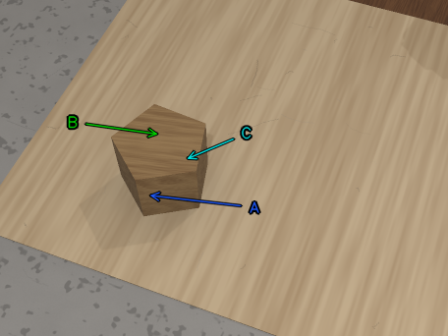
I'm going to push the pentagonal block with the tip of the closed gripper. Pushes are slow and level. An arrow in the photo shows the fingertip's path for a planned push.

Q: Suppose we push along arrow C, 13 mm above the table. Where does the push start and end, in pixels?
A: From [233, 138] to [188, 158]

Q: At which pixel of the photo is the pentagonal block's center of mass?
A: [163, 162]

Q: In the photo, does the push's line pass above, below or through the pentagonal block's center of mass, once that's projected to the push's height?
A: Through it

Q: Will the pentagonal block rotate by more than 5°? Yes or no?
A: No
